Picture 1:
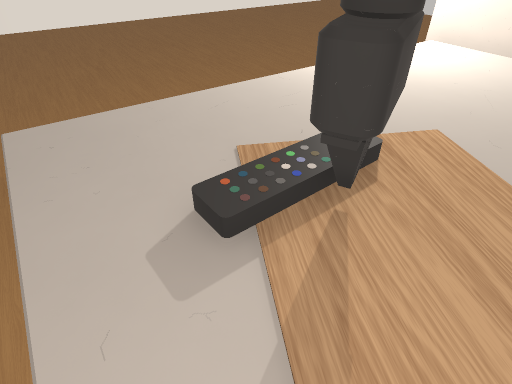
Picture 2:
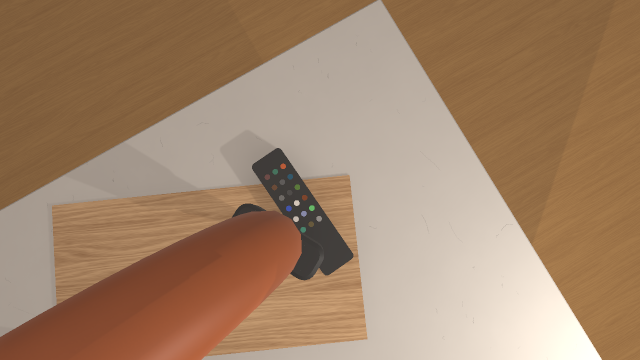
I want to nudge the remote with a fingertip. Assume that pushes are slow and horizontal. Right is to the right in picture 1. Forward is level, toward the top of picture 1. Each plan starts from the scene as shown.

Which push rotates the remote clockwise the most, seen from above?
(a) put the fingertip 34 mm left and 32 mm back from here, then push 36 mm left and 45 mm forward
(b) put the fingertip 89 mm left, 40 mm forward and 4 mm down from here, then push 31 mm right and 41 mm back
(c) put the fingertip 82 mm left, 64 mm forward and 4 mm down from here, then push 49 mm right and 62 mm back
(a)

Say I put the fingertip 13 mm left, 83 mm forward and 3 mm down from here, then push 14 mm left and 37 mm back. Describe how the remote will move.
It slides, and turns clockwise by about 10° (seen from above).

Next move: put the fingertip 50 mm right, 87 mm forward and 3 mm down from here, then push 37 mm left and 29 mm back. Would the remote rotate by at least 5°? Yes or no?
No
